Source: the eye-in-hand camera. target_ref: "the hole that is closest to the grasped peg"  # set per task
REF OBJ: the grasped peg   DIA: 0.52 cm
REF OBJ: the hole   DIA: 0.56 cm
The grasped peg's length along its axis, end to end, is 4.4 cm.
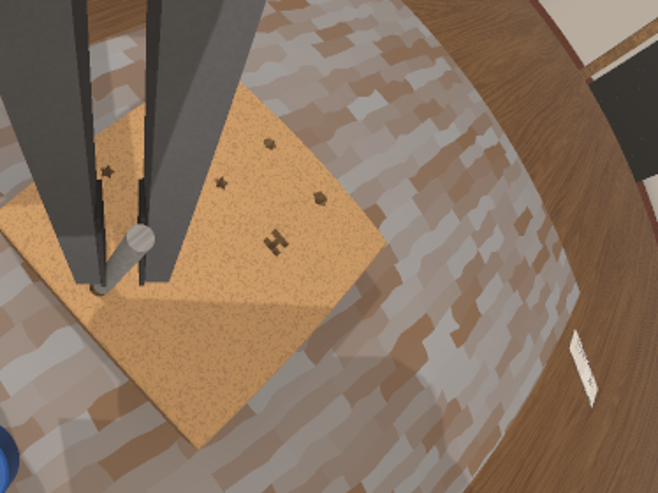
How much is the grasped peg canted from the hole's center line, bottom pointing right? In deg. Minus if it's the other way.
-7.5
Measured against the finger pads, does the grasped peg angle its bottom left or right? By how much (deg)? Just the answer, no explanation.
11.7° left
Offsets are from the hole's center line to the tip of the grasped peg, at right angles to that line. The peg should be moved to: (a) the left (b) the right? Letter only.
a
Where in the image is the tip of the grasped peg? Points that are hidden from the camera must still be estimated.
(103, 284)
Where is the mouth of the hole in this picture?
(99, 286)
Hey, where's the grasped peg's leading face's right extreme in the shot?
(112, 285)
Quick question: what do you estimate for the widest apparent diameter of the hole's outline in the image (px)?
20
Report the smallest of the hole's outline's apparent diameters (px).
19
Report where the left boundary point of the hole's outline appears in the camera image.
(89, 286)
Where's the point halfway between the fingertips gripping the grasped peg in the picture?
(122, 265)
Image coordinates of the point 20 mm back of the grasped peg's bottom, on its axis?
(116, 268)
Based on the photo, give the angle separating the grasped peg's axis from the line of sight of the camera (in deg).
14.2
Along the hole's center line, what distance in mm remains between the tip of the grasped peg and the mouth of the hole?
Can't tell exactly from nearly end-on: about 0 to 8 mm. A look from the side would help.
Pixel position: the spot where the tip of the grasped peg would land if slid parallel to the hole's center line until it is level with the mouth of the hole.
(102, 286)
